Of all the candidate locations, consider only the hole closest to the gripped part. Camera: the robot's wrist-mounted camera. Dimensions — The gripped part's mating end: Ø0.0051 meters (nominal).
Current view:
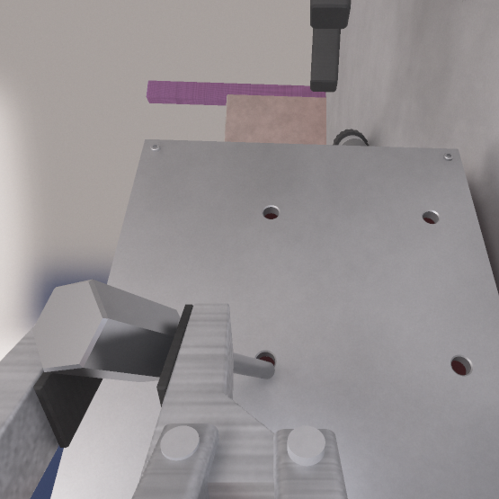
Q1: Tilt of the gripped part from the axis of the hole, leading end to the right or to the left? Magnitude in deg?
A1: right, 25°
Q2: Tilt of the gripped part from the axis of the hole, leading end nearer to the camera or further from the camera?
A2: further
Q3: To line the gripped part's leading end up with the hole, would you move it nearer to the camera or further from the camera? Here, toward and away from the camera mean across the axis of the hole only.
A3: further
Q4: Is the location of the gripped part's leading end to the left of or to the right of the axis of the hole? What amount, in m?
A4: right, 0.0004 m
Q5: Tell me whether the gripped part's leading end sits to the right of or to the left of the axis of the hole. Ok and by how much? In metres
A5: right, 0.0004 m
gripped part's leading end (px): [267, 370]
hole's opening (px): [265, 360]
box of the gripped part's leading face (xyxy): [259, 361, 274, 379]
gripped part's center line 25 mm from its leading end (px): [224, 360]
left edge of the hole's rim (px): [255, 361]
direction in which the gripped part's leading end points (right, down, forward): [0.39, 0.28, 0.88]
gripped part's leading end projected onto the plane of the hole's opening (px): [267, 372]
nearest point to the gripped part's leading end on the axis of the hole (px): [265, 358]
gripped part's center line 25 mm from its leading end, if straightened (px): [266, 337]
